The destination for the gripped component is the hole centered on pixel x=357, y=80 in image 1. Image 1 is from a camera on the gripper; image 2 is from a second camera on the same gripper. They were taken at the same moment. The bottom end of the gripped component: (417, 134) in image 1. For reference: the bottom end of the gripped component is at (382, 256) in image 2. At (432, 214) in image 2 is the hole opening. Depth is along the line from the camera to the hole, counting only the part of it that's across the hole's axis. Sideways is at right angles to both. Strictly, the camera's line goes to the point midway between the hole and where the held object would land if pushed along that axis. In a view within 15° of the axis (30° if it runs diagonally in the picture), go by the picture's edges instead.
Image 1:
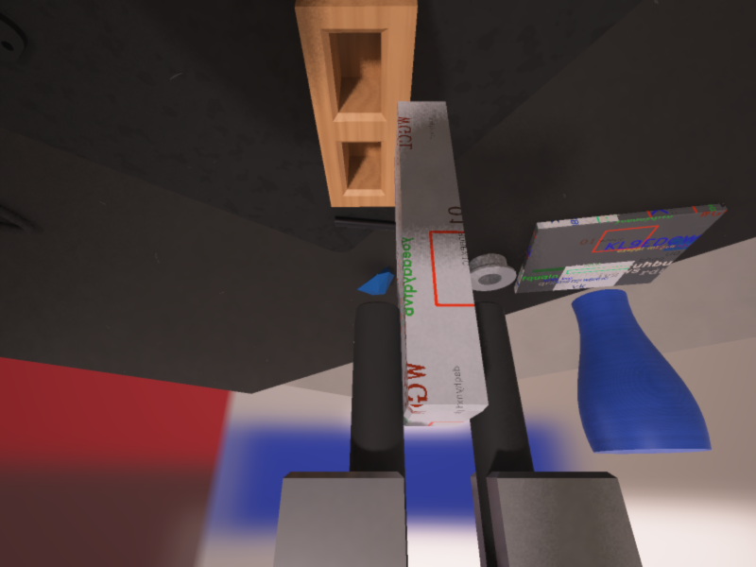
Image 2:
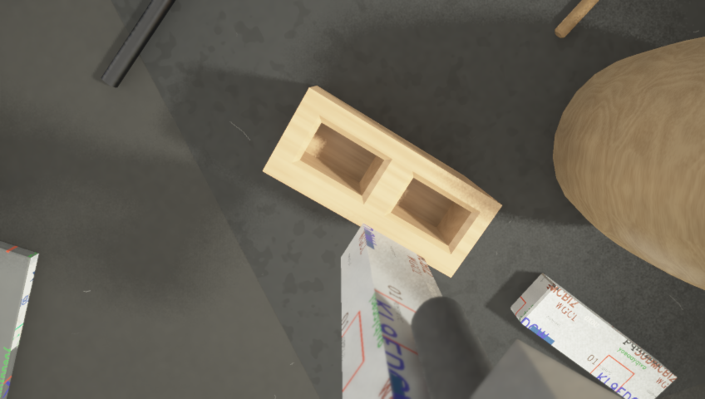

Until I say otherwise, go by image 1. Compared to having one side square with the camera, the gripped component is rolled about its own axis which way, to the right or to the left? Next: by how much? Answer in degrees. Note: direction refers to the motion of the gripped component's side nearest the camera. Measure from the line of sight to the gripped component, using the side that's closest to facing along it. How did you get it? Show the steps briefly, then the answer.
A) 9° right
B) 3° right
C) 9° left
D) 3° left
Across its leading end, its midline runs from (398, 134) to (436, 134)
Square to the camera, that would run from (398, 137) to (436, 132)
So it's rolled about 9° to the right
Final answer: A
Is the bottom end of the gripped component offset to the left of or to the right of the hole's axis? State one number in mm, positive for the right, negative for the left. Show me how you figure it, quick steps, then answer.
Leading end at (417, 134), hole at (357, 80)
Gap along the axis ≈ 12.7 mm
Pushed straight in, it lands at (415, 110)
Its miss has a component of 57.5 px to the right
Scale that way ≈ 2.95 px/mm
Offset = 57.5 / 2.95 = 19.5 mm
Final answer: 19.5
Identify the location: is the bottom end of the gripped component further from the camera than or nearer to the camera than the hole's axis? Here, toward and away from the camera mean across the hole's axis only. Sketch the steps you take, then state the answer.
Image 1: leading end at (417, 134), hole at (357, 80)
Image 2: leading end at (382, 256), hole at (432, 214)
Let g be the gap along the axis, d the offset away from image 1's camera, and s the offset to the right in image 1
s ≈ 19.5 mm
In image 1 it looks 13.8 mm out along the axis: 0.52 g + 0.84 d - 0.12 s = 13.8
In image 2 it looks 2.9 mm out along the axis: 0.35 g - 0.84 d + 0.41 s = 2.9
Solving: g = 12.7 mm, d = 11.4 mm
Final answer: Further
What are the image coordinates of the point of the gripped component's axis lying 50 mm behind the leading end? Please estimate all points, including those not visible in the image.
(426, 261)
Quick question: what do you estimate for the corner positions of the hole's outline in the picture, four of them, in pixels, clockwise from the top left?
(328, 36), (381, 36), (381, 116), (337, 116)
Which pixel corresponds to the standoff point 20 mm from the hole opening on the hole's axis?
(355, 120)
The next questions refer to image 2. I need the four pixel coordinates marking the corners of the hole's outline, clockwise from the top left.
(414, 178), (473, 213), (449, 247), (391, 214)
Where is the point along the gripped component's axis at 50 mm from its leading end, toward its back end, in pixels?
(402, 337)
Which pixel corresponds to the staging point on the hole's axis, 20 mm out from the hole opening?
(444, 232)
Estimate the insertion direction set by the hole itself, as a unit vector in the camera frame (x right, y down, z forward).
[-0.03, -0.26, 0.96]
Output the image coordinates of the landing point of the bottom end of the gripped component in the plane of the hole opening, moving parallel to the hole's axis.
(379, 243)
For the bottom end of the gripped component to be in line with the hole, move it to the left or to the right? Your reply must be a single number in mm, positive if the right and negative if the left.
22.4
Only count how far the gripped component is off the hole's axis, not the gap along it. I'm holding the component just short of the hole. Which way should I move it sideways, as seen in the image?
Right.
